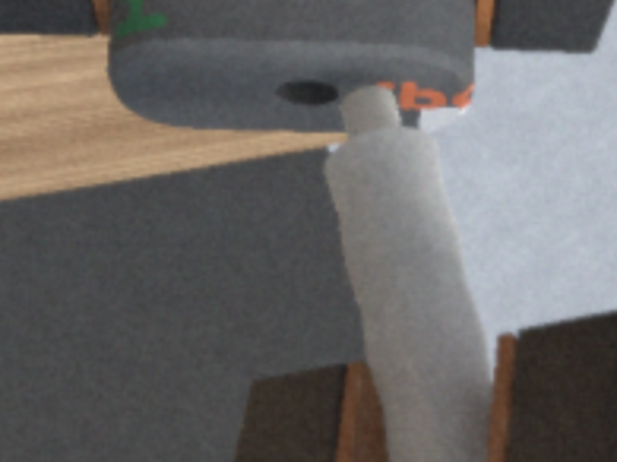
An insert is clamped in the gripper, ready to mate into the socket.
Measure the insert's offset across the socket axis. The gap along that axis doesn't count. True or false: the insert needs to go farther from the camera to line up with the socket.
True

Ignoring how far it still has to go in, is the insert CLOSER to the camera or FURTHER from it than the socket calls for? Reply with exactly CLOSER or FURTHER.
CLOSER

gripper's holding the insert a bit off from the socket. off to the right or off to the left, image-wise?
to the right

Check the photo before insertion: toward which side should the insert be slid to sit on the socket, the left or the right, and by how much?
The left, 4.4 mm

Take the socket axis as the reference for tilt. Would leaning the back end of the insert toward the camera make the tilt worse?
Yes

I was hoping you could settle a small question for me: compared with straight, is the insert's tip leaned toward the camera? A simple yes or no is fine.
No

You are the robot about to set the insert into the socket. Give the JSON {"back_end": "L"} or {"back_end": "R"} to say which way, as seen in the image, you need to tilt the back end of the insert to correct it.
{"back_end": "L"}

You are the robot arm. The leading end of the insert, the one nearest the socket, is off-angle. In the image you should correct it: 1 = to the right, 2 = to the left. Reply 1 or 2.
1
